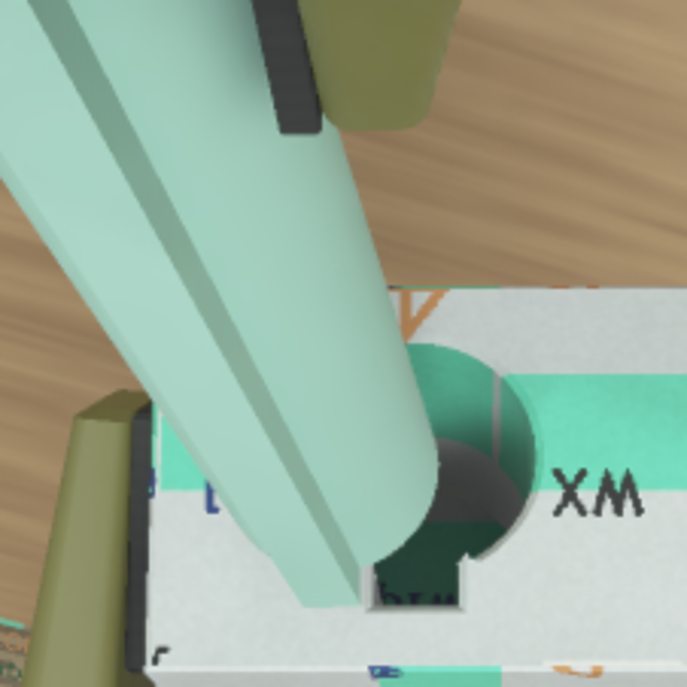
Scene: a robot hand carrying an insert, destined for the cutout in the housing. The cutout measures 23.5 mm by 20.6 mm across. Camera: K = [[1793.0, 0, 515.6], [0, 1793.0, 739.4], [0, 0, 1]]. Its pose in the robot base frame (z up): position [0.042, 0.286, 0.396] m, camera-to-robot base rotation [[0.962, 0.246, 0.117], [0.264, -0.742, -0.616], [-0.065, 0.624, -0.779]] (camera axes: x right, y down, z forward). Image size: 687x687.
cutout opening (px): (416, 453)
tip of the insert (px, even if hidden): (332, 471)
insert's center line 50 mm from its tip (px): (179, 157)
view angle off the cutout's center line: 19 degrees
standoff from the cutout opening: 2.3 mm
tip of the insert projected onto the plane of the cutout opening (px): (334, 480)
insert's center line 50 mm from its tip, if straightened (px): (256, 186)
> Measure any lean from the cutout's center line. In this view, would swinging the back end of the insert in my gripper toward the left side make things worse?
Yes
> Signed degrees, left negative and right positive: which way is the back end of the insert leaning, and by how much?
-5°
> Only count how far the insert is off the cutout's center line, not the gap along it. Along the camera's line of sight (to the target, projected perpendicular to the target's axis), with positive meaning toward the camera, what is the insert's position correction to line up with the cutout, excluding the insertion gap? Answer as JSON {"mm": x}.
{"mm": -1.1}
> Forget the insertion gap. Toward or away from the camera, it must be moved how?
Away from the camera
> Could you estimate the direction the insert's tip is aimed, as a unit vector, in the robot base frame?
[0.24, -0.74, -0.63]
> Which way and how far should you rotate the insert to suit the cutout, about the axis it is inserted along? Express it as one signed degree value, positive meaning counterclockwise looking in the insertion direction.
-2°
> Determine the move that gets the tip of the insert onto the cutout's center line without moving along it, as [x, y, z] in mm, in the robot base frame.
[6.1, 3.3, -2.3]
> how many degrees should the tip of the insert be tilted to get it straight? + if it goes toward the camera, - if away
-3°
